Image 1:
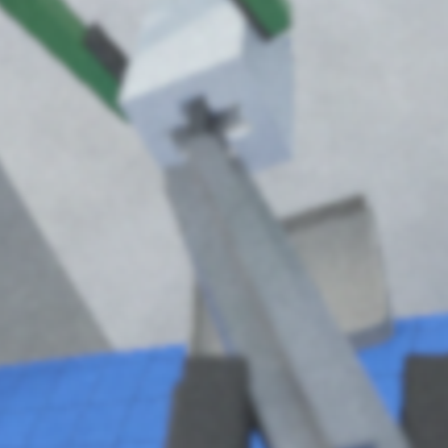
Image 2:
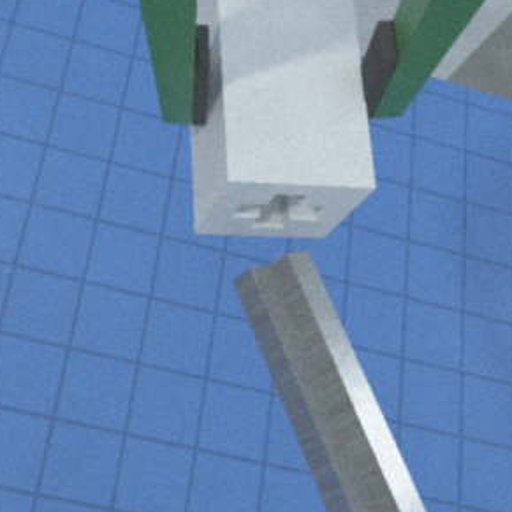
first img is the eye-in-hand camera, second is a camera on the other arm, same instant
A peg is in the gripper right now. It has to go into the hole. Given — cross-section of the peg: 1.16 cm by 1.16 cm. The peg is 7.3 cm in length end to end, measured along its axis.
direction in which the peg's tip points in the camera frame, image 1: [-0.29, -0.55, 0.78]
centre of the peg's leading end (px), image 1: (201, 171)
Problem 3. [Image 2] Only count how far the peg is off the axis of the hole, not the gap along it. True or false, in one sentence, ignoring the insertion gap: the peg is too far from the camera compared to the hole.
True, it is too far from the camera.
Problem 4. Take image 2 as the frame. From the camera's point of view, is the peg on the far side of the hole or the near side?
The far side
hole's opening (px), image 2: (279, 212)
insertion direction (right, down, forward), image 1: [-0.02, -0.72, 0.70]
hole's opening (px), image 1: (207, 130)
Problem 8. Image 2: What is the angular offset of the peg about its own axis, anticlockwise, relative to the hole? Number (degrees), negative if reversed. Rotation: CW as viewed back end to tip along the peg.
-22.7
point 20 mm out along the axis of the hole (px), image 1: (196, 208)
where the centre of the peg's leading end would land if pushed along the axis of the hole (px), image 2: (267, 216)
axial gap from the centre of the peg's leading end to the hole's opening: 7.7 mm
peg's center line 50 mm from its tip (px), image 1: (287, 353)
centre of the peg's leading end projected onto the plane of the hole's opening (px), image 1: (205, 143)
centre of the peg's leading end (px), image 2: (270, 268)
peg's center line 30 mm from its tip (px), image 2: (361, 479)
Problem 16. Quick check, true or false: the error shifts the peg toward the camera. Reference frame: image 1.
False
